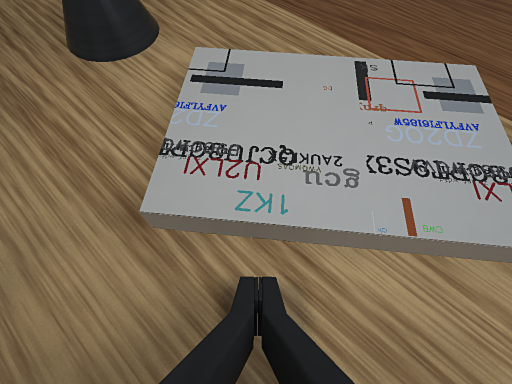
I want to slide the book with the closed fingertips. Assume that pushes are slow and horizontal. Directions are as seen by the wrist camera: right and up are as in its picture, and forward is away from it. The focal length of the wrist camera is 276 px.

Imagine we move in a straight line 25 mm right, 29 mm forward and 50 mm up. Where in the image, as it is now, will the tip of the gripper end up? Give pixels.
(306, 176)

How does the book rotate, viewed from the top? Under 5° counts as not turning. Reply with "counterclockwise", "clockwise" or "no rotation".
no rotation

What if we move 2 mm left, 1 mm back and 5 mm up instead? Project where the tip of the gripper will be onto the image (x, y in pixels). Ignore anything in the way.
(253, 281)

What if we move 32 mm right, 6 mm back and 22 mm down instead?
(340, 354)

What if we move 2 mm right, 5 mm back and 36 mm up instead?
(262, 205)

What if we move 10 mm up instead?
(257, 269)
